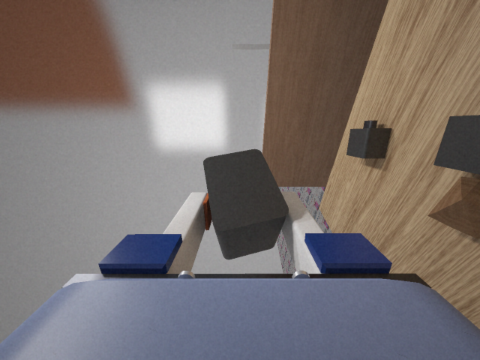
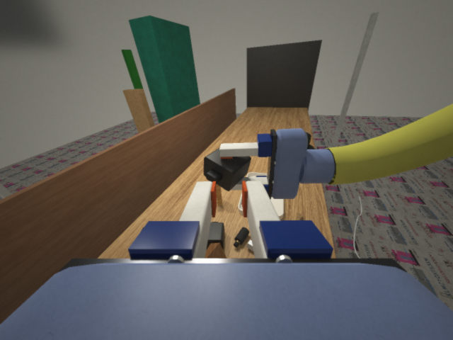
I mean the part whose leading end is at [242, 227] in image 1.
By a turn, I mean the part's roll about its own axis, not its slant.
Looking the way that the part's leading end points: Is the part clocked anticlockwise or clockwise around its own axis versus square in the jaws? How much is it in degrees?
14 deg anticlockwise

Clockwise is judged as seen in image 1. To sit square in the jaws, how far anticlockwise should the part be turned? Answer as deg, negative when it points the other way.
-14

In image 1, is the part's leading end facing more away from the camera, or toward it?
away
